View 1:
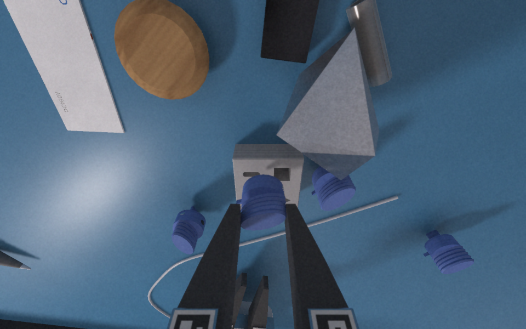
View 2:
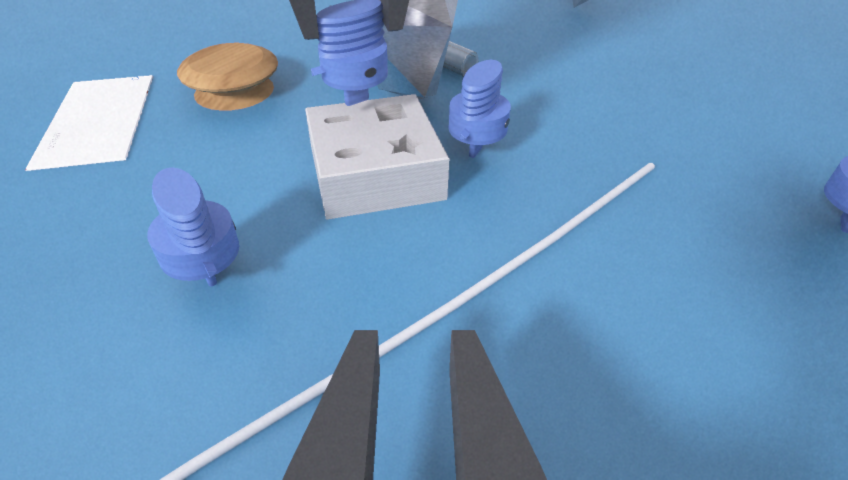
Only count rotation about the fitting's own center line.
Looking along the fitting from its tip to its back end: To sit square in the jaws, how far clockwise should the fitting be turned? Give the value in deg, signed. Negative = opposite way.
-20

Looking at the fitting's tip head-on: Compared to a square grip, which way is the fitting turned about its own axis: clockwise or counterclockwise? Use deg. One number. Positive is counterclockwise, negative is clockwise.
-20
